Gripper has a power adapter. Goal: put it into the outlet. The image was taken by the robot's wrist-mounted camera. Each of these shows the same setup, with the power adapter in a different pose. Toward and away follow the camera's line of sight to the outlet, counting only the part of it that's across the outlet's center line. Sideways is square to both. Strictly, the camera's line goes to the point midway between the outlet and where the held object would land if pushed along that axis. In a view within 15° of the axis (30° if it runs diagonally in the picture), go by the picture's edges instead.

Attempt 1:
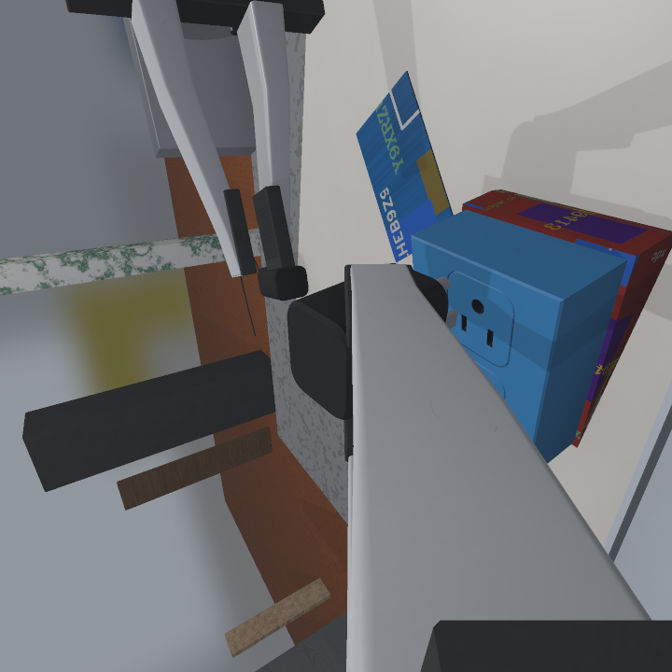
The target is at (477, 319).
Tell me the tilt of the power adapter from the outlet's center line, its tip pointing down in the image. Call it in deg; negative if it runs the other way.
0

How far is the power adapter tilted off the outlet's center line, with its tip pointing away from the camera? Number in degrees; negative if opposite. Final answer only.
14

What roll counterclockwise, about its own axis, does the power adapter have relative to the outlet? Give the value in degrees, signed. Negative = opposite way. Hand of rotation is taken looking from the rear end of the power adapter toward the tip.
-2

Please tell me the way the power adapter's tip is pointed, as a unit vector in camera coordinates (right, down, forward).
[0.75, -0.36, 0.55]

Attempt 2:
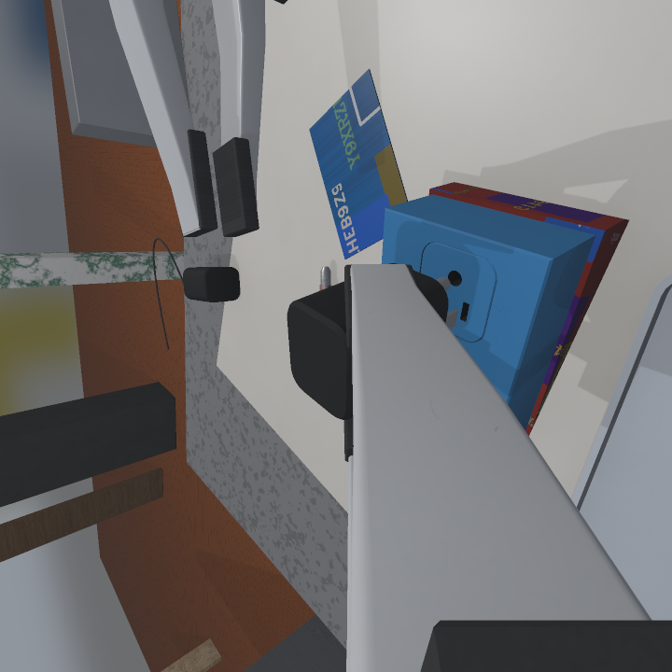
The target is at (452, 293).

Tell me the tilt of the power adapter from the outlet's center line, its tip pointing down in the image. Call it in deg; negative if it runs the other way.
0

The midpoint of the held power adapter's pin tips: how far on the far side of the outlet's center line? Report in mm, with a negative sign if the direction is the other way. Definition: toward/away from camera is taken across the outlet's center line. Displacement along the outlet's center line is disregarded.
0.0

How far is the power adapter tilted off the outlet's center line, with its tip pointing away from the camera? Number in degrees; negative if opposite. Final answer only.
0

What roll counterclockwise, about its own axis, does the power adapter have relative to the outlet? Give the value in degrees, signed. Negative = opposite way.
0

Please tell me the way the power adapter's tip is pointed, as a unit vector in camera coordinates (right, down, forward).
[0.75, -0.36, 0.55]

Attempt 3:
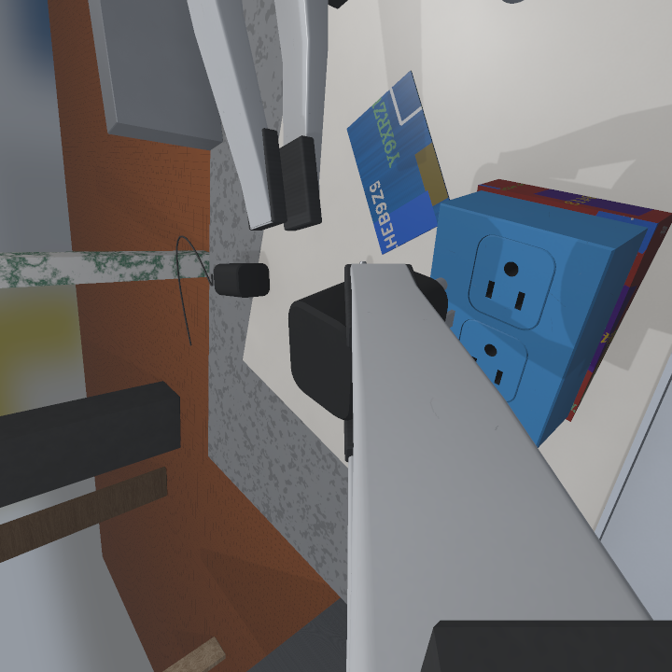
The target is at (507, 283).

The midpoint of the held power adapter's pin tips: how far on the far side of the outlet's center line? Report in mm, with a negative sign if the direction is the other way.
6.7

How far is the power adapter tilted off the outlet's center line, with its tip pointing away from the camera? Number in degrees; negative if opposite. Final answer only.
2

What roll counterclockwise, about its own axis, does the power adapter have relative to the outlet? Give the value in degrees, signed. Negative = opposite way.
0

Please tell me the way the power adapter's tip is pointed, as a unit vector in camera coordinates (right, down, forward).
[0.73, -0.36, 0.58]

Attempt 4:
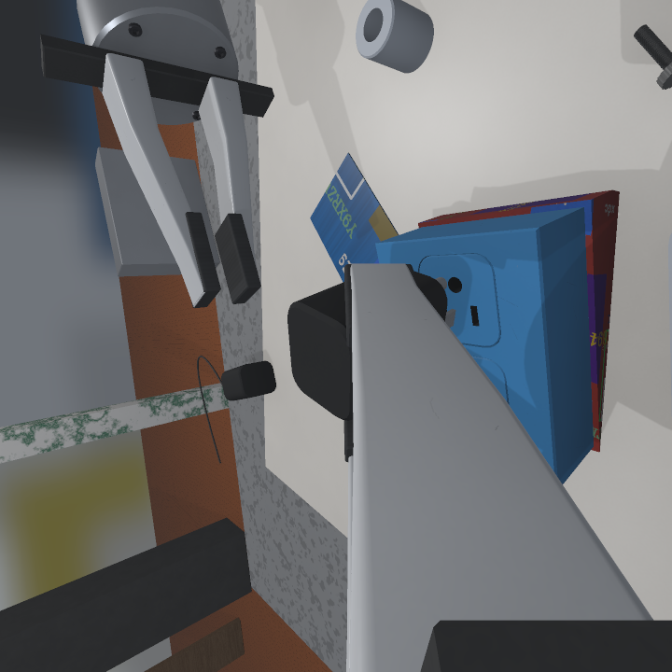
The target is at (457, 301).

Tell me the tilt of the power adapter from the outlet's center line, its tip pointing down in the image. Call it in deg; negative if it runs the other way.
-1

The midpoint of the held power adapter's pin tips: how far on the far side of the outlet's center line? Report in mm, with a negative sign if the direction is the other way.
4.2

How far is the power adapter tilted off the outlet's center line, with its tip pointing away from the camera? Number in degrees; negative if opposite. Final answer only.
2

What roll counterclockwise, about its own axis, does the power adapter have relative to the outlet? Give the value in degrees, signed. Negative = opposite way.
-18

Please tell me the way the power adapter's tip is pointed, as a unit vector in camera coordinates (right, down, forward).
[0.73, -0.37, 0.58]

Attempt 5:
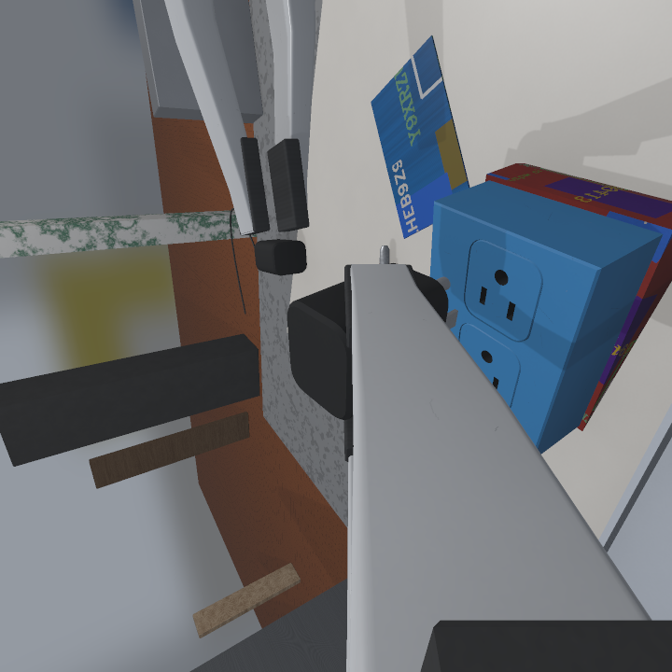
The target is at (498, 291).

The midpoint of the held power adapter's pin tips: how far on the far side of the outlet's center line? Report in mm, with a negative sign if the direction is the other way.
6.0

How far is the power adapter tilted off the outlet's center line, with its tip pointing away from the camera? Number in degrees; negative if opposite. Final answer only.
12

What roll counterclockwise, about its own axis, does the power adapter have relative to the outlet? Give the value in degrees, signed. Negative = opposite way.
2

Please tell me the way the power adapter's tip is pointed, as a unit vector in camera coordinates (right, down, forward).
[0.75, -0.36, 0.55]

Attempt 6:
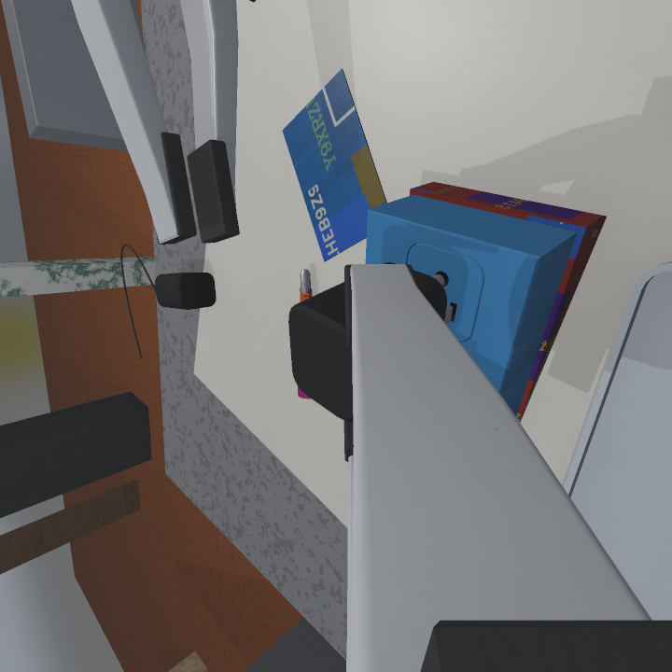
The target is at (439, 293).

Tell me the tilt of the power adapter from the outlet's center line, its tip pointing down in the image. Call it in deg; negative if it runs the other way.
0

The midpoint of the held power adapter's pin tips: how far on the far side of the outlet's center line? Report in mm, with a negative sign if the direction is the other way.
0.0

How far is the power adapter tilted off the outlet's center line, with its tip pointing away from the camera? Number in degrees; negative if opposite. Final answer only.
0

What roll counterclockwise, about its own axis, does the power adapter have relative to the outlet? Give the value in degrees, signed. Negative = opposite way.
0

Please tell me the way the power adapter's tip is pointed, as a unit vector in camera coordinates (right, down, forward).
[0.70, -0.40, 0.59]

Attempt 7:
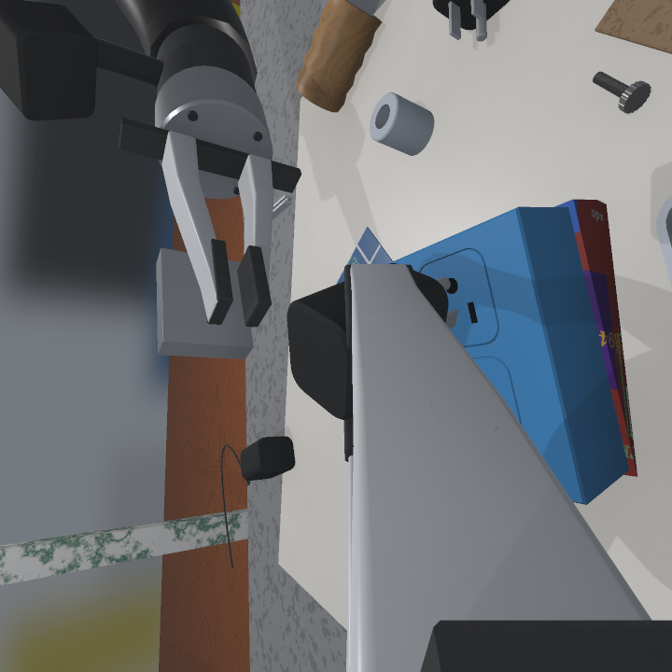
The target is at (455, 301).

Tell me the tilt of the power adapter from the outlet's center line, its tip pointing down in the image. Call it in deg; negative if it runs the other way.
-12

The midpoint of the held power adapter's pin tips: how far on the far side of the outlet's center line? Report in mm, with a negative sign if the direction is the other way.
1.7

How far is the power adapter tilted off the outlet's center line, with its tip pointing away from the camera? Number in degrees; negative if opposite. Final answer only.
1

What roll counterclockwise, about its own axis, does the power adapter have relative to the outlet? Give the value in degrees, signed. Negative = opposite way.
-35

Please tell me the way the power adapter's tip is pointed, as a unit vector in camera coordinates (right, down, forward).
[0.75, -0.36, 0.55]

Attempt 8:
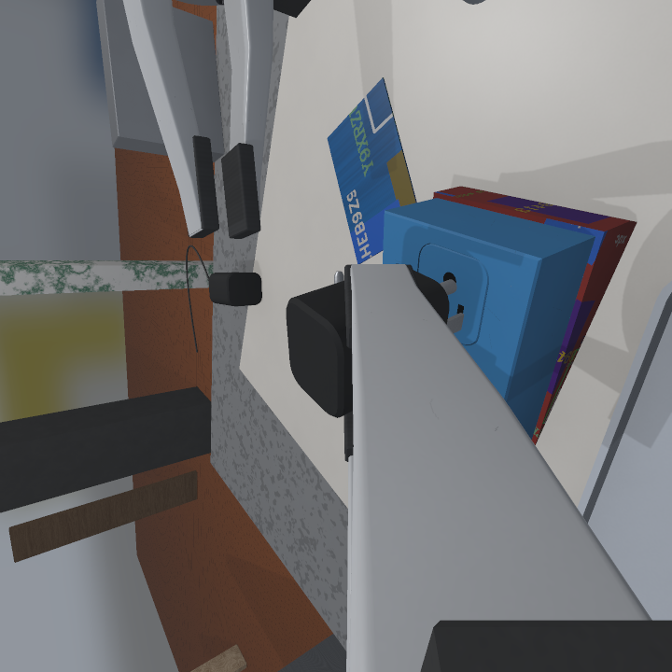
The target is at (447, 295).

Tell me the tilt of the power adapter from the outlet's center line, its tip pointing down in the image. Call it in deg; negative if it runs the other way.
0

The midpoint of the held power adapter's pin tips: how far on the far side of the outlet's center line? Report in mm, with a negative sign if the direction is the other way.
-2.6

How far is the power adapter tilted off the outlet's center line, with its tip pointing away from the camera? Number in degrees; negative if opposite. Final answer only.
0

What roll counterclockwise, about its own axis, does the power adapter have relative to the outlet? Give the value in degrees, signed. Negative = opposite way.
-2

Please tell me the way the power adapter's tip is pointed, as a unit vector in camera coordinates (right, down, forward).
[0.81, -0.33, 0.49]
